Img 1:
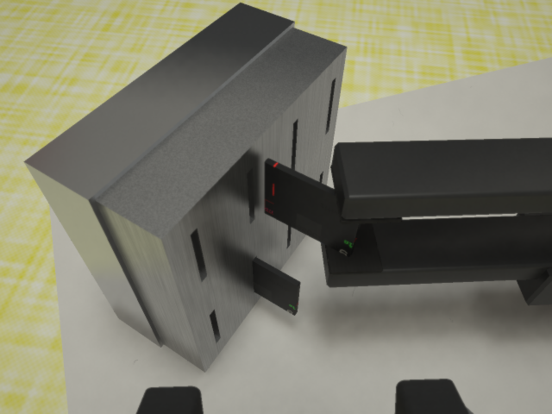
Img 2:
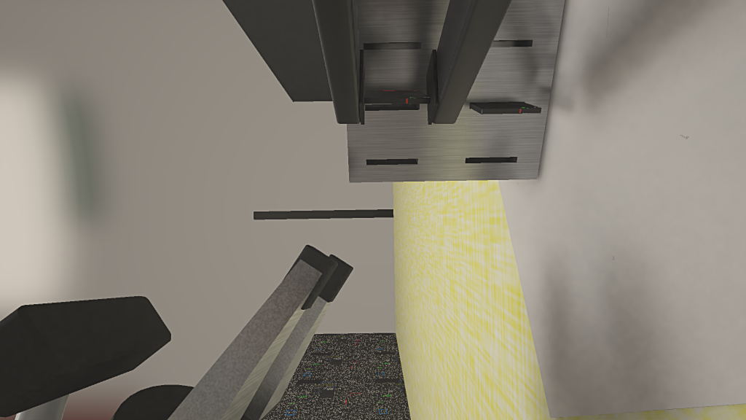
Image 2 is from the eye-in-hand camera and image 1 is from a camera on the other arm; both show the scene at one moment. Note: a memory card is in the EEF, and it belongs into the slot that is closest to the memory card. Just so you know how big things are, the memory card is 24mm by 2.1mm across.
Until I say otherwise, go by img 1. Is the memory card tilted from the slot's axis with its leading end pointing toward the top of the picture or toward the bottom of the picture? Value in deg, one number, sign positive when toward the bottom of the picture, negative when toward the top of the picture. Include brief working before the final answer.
Leading end at (265, 186)
30 mm back along its center line: (351, 229)
If it were straight, that would be at (351, 229)
The difference has a component of 0.0 px toward the top of the picture
At about 3.42 px/mm, that's 0.0 / 3.42 = 0.0 mm
Its back end leans asin(0.0 / 30) = 0° that way
=> 0
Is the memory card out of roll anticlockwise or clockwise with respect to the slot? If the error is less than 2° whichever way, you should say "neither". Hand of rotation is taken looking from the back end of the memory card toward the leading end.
neither
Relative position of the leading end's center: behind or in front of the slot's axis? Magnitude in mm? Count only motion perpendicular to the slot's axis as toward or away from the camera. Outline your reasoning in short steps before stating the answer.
Leading end at (265, 186), slot at (251, 198)
Gap along the axis ≈ 1.1 mm
Pushed straight in, it lands at (262, 185)
Its miss has a component of 4.6 px away from the viewer
Scale that way ≈ 1.21 px/mm
Offset = 4.6 / 1.21 = 3.8 mm
=> 3.8 mm behind
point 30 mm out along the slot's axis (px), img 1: (337, 242)
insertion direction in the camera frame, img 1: [-0.84, -0.43, 0.32]
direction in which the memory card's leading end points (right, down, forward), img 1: [-0.84, -0.43, 0.32]
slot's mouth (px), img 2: (392, 107)
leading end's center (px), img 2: (392, 92)
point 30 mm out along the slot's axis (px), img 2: (395, 117)
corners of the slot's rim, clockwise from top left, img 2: (364, 104), (419, 103), (419, 109), (364, 110)
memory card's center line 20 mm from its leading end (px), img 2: (395, 97)
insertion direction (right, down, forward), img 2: [0.00, -0.38, 0.92]
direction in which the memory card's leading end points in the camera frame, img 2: [0.00, -0.38, 0.92]
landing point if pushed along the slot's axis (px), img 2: (392, 92)
